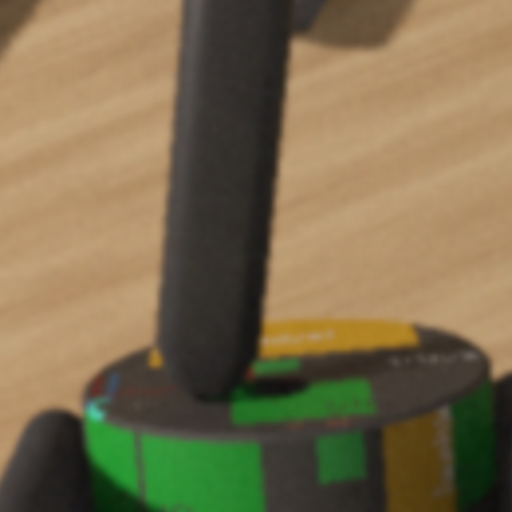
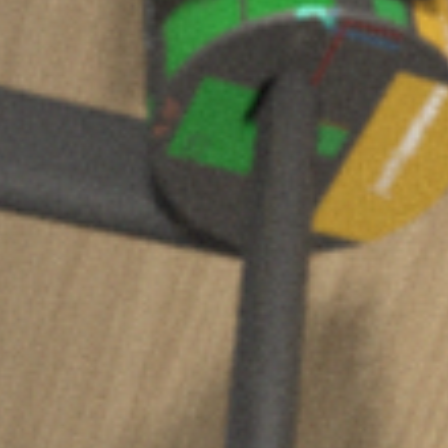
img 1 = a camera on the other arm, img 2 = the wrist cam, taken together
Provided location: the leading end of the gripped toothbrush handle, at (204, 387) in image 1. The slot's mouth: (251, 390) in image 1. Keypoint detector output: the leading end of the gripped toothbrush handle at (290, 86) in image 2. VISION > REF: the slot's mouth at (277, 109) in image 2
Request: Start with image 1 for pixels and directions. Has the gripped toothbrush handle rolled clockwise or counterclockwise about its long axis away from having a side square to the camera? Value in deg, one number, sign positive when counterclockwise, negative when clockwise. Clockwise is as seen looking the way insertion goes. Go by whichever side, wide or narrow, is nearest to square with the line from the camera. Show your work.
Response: Across its leading end, its midline runs from (172, 384) to (235, 390)
Square to the camera, that would run from (172, 385) to (235, 390)
So it's rolled about 1° clockwise
Answer: -1

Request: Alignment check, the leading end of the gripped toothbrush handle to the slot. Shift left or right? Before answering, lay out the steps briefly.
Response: Leading end at (204, 387), slot at (251, 390)
Gap along the axis ≈ 0.7 mm
Pushed straight in, it lands at (204, 394)
Its miss has a component of 47.1 px left
Scale that way ≈ 10.81 px/mm
Offset = 47.1 / 10.81 = 4.4 mm
Answer: right

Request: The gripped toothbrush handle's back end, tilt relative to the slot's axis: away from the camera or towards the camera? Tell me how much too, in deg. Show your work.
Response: If it were straight, the gripped toothbrush handle would be seen about 74° from end-on
It's seen about 69° from end-on
Its back end leans 74 - 69 = 5° towards the camera, so its leading end points away from the camera
Answer: towards, 5°

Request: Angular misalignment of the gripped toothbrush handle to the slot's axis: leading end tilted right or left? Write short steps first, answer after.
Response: Leading end at (204, 387)
30 mm back along its center line: (233, 69)
If it were straight, that would be at (176, 64)
The difference has a component of 56.4 px right
At about 11.34 px/mm, that's 56.4 / 11.34 = 5.0 mm
Its back end leans asin(5.0 / 30) = 10° that way, so its leading end points left
Answer: left

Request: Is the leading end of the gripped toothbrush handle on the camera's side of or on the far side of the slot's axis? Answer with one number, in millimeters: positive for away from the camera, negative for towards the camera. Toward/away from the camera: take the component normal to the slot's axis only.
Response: -0.1
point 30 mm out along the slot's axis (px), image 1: (225, 68)
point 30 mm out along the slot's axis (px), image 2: (297, 296)
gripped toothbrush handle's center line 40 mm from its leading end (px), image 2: (265, 374)
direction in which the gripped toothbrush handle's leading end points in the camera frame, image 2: [0.05, -0.82, 0.56]
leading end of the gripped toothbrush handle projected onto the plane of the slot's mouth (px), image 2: (290, 82)

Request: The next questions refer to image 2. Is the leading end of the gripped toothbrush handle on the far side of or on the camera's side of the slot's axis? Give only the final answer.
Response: camera's side

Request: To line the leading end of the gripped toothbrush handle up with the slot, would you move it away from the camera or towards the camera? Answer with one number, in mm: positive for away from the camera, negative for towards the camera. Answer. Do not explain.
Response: +4.0
